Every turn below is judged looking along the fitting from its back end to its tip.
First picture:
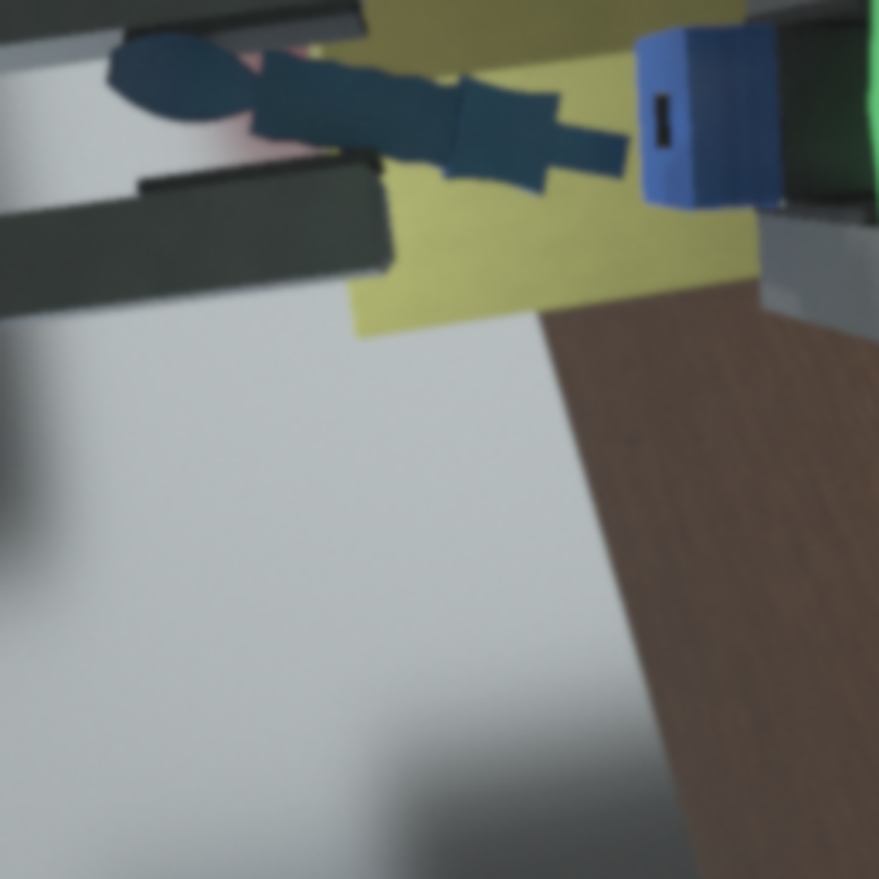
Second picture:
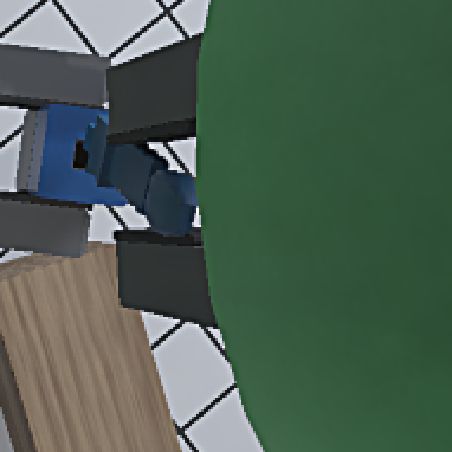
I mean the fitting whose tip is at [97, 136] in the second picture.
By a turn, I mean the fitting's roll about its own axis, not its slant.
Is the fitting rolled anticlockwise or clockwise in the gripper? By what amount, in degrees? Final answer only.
clockwise, 12 deg
